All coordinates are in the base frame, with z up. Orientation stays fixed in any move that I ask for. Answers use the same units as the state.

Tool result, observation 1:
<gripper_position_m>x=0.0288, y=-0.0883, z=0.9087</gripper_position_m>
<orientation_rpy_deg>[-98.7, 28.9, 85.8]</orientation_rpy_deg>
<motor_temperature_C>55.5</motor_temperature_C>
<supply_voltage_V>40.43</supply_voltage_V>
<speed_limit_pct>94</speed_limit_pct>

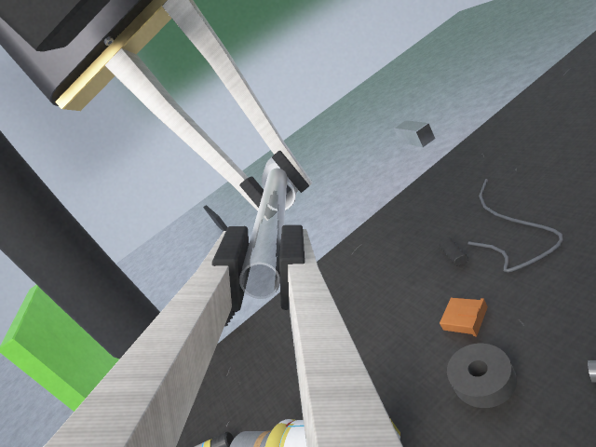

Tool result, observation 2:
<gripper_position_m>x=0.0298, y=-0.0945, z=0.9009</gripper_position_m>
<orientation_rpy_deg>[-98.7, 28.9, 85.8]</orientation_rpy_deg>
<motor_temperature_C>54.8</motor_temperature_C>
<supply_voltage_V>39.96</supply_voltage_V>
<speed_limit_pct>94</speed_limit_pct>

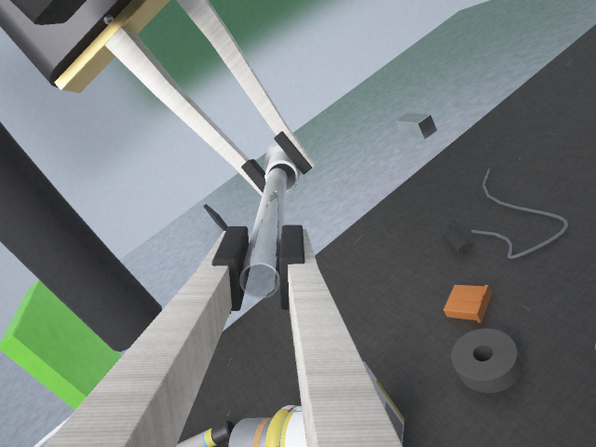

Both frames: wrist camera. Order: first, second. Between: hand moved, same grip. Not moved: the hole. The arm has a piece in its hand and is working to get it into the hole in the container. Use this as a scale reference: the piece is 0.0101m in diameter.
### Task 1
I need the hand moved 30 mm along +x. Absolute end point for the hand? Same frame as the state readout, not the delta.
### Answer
x=0.0598, y=-0.0945, z=0.9009
